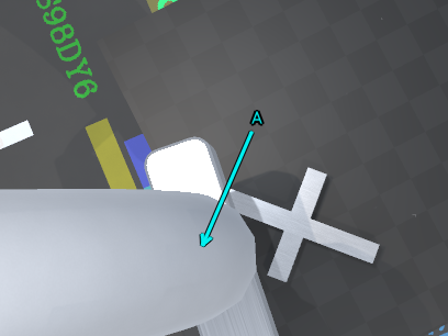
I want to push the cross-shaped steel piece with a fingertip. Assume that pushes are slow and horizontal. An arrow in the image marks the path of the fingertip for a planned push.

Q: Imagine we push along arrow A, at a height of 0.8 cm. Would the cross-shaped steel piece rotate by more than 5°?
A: Yes.
